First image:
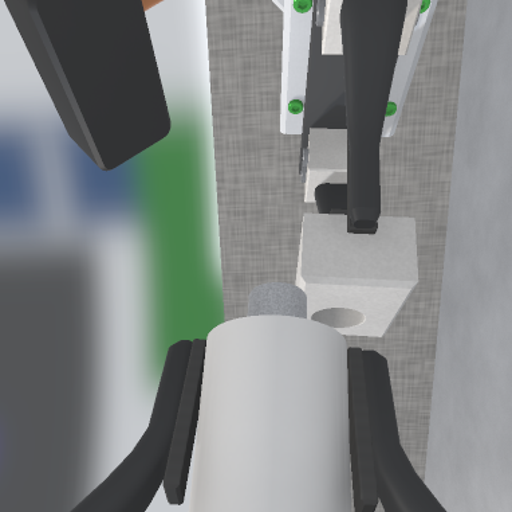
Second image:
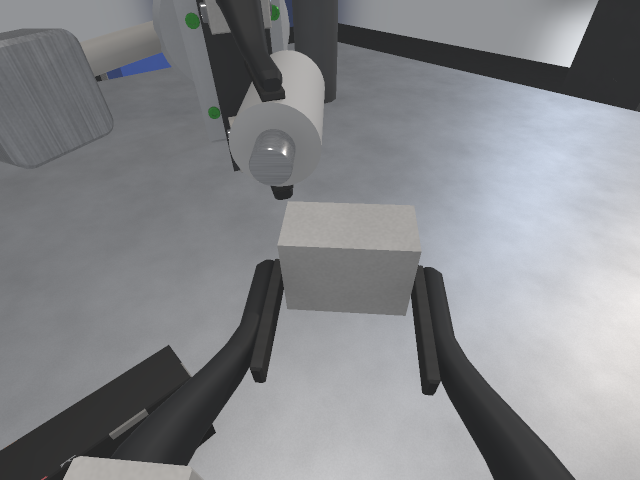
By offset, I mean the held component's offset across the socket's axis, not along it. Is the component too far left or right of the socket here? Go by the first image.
left
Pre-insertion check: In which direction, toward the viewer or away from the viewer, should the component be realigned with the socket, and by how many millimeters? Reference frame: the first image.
Away from the viewer, 24.4 mm
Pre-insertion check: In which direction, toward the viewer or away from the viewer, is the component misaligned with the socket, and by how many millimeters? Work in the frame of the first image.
Toward the viewer, 24.4 mm
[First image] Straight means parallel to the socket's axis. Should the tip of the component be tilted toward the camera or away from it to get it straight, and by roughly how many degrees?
Toward the camera, 3°
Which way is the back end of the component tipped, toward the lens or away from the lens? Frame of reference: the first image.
Toward the lens
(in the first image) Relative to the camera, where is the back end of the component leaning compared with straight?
Toward the camera
